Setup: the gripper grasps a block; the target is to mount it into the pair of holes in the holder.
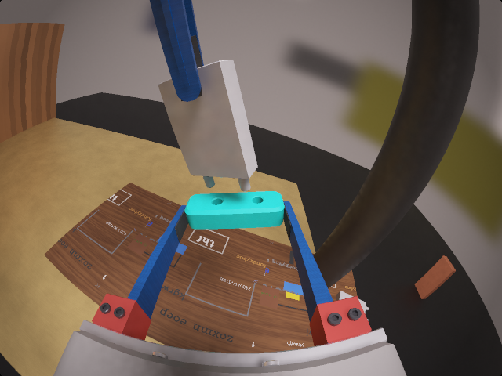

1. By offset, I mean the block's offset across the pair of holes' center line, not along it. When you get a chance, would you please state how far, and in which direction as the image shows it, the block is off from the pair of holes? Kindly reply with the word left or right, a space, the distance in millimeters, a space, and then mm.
left 5.7 mm
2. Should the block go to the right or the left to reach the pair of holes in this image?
The right
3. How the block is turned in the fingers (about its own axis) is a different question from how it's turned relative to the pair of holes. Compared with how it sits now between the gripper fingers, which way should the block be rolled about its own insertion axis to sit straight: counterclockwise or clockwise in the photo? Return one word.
counterclockwise
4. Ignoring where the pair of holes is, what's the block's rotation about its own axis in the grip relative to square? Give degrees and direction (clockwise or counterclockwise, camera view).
28° clockwise
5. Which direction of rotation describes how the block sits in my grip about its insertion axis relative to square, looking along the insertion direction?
Clockwise
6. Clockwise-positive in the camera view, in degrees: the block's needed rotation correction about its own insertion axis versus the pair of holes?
-25°
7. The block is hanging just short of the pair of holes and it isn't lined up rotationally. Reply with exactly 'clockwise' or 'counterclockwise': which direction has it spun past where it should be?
clockwise
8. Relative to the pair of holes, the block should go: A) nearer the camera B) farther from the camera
A
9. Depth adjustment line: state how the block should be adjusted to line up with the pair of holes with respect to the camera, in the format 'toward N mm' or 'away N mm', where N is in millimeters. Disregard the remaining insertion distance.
toward 2.5 mm
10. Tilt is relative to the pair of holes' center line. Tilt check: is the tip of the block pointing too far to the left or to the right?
right
